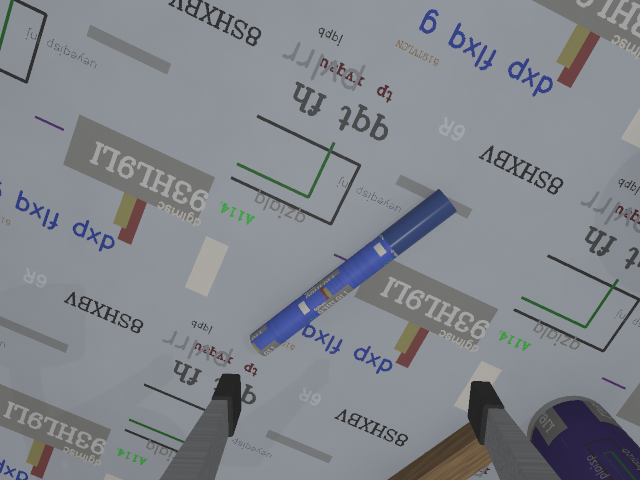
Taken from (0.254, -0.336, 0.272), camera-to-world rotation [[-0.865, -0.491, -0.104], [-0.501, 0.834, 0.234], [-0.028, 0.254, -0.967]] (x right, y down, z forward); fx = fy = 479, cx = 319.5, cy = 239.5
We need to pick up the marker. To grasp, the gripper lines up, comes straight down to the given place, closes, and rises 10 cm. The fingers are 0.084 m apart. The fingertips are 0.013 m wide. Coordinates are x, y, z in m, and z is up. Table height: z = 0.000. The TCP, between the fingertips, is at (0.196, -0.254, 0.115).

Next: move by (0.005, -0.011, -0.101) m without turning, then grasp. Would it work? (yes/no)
no

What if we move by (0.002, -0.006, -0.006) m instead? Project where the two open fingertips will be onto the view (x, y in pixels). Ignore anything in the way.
(246, 368) and (468, 374)

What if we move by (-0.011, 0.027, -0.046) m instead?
(253, 391) and (429, 397)

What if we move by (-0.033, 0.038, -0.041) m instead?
(280, 435) and (456, 441)
